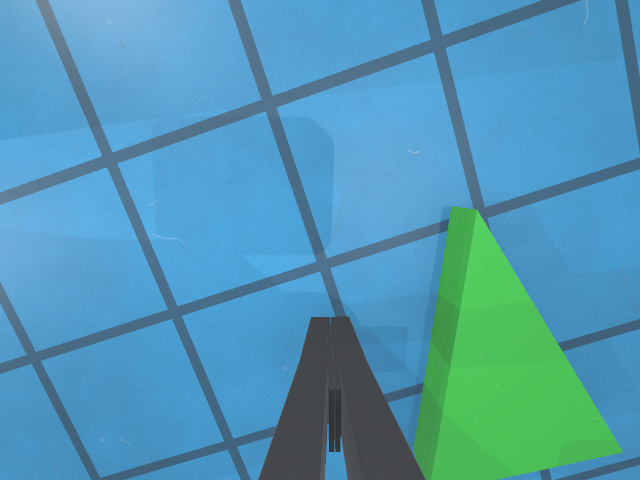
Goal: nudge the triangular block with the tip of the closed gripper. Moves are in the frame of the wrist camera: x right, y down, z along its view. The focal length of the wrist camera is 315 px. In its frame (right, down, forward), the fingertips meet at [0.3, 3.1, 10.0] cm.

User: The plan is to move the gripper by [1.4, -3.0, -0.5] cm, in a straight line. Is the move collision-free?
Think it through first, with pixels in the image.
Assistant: Path of the gripper's tip: [330, 338] to [377, 243]
Height above the table: 0.8 cm to 0.8 cm
Nothing is in the way.
Answer: Yes
